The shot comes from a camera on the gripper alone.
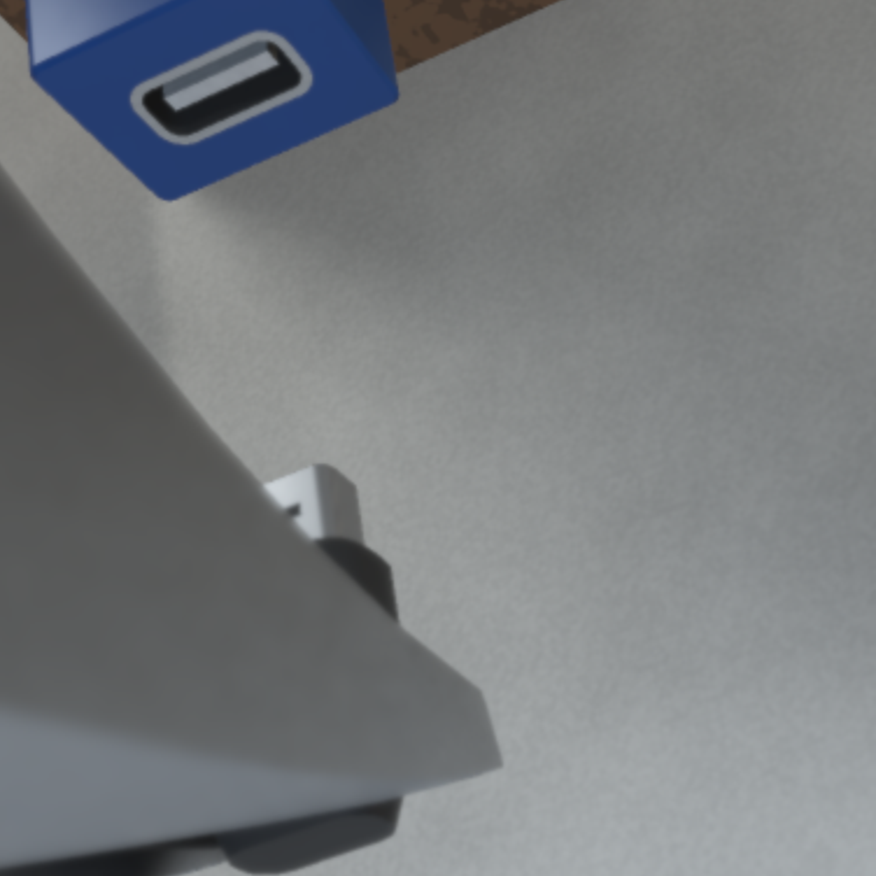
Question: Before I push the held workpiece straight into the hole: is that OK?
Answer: Yes. It's lined up and straight, so guide it straight in.
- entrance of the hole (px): (222, 89)
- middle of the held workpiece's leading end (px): (271, 502)
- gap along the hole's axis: 37 mm
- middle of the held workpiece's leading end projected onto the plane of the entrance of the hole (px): (222, 89)
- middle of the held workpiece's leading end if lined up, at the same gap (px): (271, 502)
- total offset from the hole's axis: 0 mm
